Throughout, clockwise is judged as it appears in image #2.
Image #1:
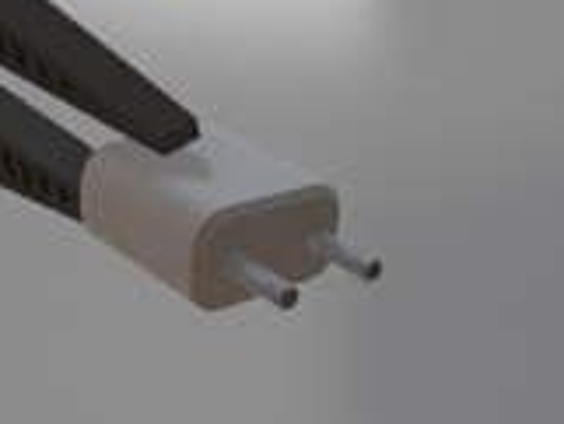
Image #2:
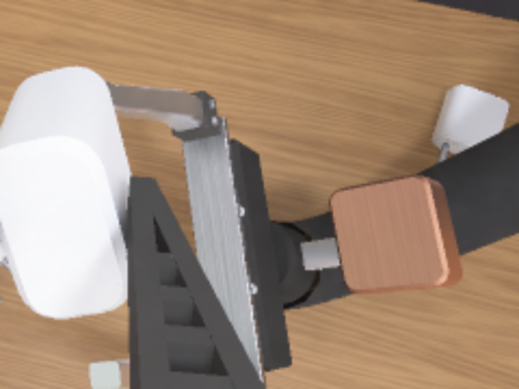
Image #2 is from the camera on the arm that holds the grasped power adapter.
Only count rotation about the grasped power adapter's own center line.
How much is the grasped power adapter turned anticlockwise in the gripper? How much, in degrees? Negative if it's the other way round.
17
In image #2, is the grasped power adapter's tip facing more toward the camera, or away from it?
Away
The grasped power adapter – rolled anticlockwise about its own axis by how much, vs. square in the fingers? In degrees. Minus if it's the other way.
17
